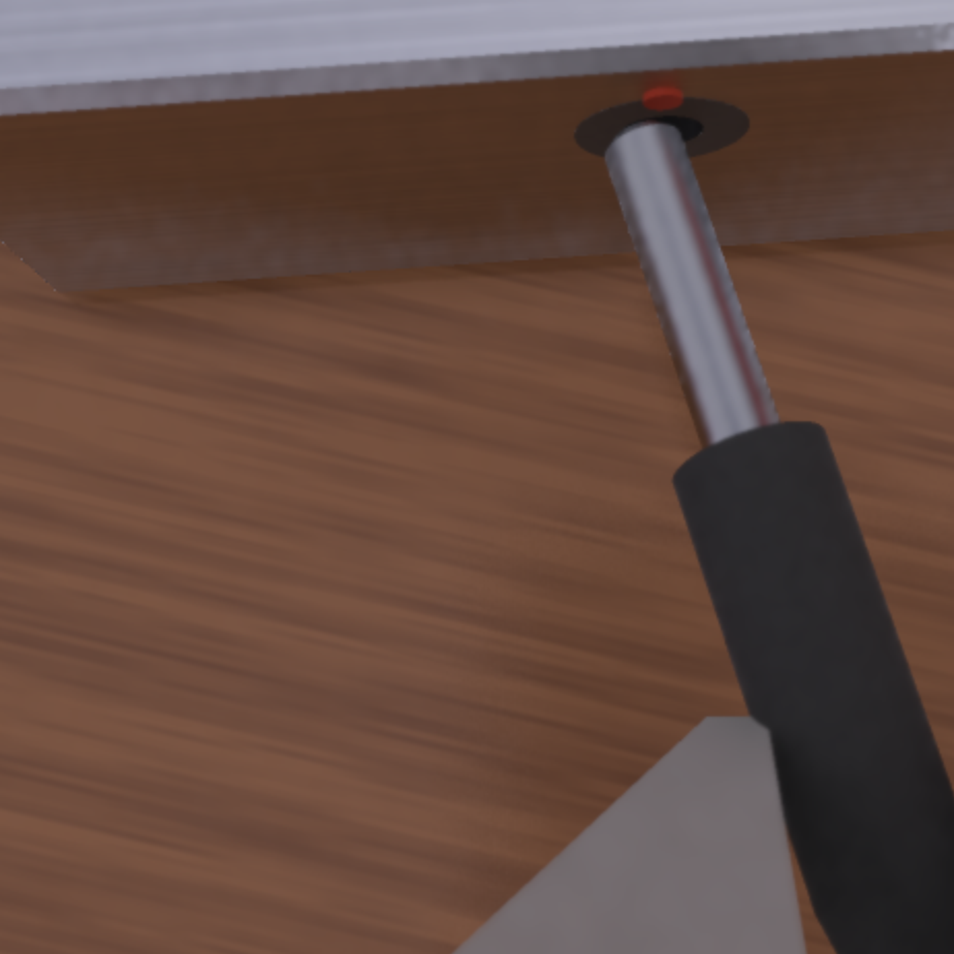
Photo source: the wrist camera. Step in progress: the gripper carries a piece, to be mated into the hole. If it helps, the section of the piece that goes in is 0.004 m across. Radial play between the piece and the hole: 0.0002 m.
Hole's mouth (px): (662, 130)
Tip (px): (639, 137)
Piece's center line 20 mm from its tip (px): (762, 495)
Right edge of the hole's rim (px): (703, 127)
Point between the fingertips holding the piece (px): (864, 794)
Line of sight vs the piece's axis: 61°
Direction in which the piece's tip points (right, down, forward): [-0.29, -0.92, 0.26]
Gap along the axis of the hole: 2 mm
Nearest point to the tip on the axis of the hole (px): (664, 169)

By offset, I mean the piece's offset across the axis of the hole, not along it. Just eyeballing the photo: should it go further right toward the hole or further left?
It should go further right.

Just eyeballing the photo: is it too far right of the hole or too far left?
It's too far left.

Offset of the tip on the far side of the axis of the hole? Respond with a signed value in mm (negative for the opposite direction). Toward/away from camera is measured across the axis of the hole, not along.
-5

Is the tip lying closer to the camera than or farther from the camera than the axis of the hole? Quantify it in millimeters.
5 mm closer

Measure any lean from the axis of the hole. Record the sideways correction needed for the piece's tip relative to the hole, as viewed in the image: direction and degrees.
Right, 13°

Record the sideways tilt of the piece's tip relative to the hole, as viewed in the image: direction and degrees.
Left, 13°

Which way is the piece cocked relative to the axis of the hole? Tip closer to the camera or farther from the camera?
Farther

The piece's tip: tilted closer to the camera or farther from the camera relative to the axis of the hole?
Farther
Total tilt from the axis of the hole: 16°
